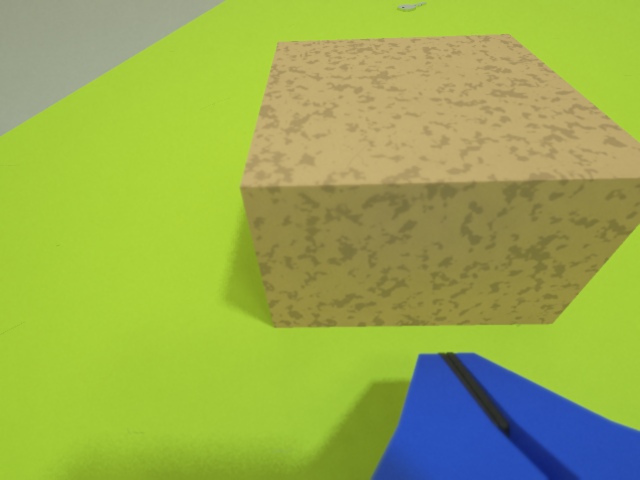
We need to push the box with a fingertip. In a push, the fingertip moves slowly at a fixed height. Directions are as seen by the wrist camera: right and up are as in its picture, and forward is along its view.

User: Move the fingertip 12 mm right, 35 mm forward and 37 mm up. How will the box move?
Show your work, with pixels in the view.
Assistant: The push goes from (444, 360) to (443, 227).
In the view, it goes mostly up.
The center of mass is at (401, 168). Projected to the push's height, it's at (399, 179).
The push's line passes right of the center of mass.
Pushing up, right of the center of mass, turns it counterclockwise.
Answer: It slides, and turns counterclockwise by about 5° (seen from above).

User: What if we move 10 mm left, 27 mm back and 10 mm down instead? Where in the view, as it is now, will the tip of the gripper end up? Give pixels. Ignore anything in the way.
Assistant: (442, 460)

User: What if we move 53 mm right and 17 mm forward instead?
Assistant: (593, 342)

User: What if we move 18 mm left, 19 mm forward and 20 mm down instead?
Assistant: (367, 403)
